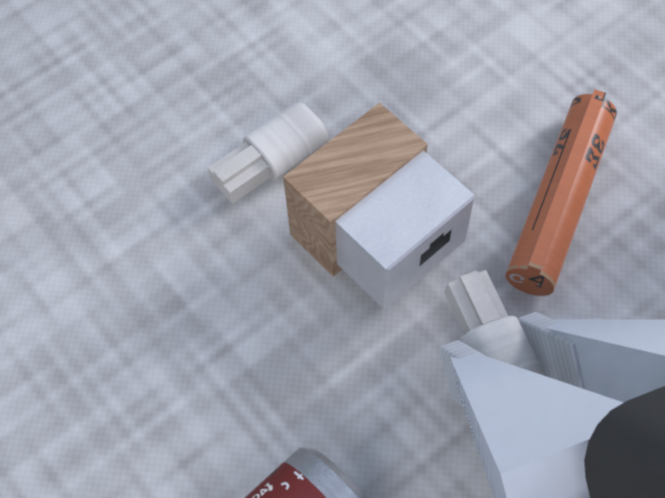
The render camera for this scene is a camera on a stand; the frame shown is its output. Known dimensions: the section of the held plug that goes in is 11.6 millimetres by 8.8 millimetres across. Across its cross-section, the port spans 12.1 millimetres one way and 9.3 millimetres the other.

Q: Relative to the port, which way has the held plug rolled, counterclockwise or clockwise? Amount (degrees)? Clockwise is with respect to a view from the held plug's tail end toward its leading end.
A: clockwise, 3 deg
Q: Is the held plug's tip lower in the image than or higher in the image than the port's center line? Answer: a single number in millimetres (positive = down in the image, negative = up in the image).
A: +1.2
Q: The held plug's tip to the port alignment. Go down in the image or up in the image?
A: up
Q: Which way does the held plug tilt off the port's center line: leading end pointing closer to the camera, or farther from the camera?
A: farther
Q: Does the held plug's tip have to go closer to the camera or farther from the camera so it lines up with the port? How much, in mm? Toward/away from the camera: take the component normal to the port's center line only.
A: closer, 3.2 mm
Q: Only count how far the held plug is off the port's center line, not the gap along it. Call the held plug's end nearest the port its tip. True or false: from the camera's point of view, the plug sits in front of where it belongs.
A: False
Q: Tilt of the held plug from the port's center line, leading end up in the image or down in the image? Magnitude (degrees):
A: up, 21 deg
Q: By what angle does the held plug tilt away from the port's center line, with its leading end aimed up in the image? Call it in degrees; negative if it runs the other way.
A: +21
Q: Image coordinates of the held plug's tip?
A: (464, 280)
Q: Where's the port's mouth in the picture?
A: (435, 248)
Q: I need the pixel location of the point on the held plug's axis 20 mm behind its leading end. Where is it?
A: (495, 344)
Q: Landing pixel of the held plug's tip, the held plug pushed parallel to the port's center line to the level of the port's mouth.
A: (434, 253)
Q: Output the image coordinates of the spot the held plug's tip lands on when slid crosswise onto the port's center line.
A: (465, 275)
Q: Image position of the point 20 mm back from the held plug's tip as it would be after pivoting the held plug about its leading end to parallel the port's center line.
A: (517, 329)
